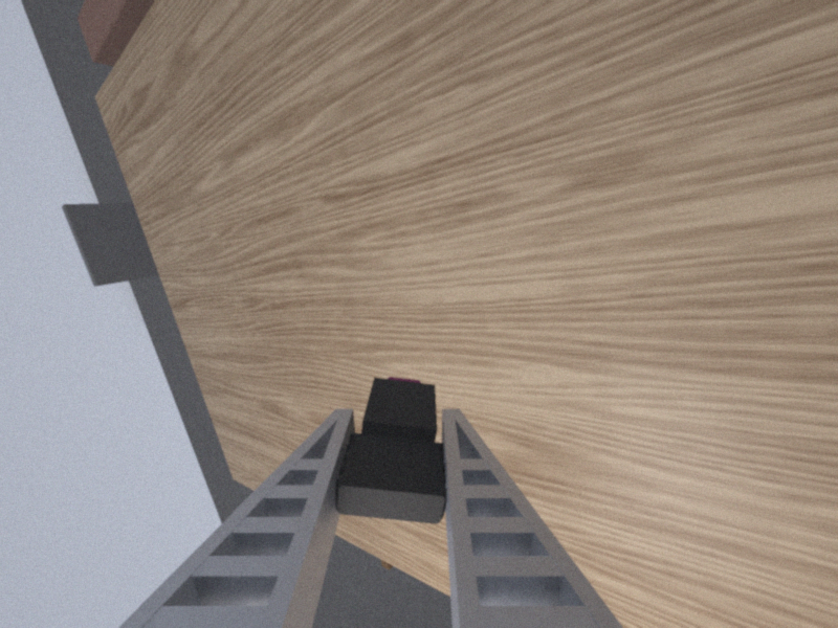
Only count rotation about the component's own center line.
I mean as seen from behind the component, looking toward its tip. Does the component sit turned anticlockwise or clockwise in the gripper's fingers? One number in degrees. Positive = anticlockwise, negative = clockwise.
-8
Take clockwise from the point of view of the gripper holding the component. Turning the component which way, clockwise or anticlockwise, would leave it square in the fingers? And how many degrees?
anticlockwise, 8°
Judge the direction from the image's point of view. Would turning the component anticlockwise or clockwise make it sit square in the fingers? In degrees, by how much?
anticlockwise, 8°
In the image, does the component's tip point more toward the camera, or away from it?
away
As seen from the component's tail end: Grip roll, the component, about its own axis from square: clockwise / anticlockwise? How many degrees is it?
clockwise, 8°
